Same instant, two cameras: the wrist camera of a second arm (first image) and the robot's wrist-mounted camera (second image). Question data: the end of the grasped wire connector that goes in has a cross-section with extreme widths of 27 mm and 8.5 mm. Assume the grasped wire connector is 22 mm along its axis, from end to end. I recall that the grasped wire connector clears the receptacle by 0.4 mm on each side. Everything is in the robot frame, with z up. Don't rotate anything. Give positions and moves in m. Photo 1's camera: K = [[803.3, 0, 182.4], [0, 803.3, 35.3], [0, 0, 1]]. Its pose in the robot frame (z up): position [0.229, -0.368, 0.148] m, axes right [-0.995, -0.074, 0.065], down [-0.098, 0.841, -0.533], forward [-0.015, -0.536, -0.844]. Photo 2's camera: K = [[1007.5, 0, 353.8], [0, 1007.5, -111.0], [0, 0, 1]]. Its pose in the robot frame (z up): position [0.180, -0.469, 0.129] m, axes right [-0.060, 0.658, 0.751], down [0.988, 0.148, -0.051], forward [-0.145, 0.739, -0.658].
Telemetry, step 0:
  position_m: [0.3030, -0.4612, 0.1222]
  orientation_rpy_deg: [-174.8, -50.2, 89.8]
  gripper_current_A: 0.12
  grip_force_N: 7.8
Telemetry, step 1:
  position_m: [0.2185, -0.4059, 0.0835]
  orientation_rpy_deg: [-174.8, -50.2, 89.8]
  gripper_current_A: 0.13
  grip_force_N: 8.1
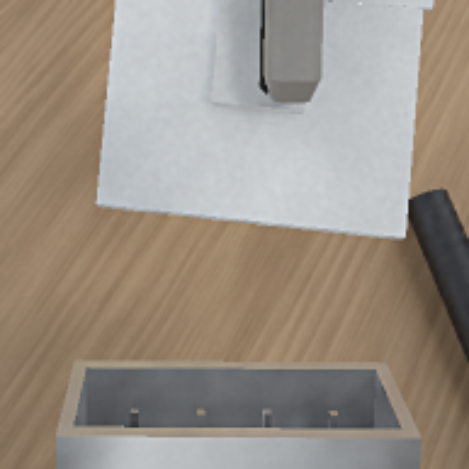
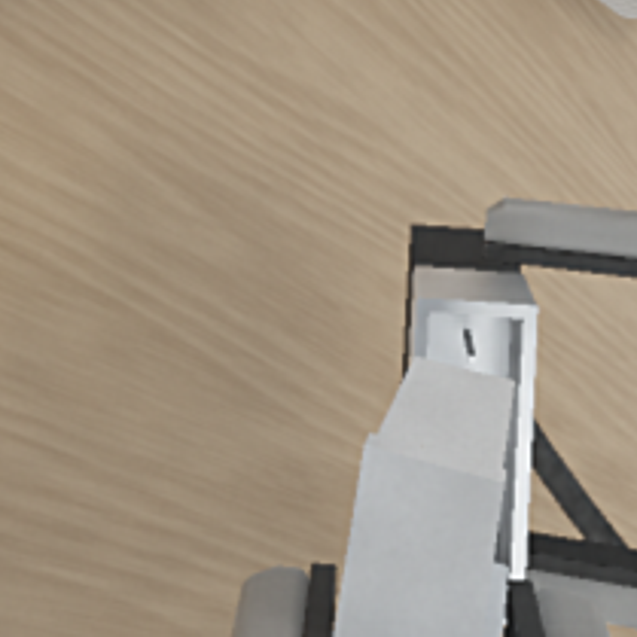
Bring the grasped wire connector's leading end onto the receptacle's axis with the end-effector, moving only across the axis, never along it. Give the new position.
[0.2198, -0.4034, 0.0863]
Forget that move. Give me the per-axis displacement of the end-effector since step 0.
[-0.0845, 0.0553, -0.0387]
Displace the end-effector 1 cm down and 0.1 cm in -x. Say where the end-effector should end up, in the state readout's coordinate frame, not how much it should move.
[0.2175, -0.4059, 0.0735]
